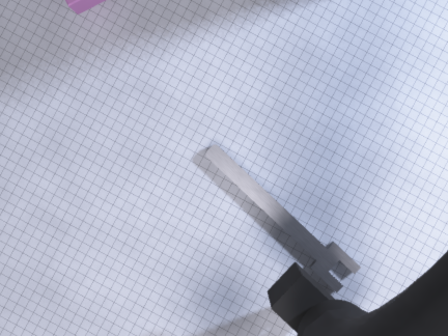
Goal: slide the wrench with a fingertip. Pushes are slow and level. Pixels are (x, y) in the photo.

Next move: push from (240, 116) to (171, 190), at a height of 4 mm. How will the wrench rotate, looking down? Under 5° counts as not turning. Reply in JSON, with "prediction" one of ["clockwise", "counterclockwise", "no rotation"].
{"prediction": "counterclockwise"}
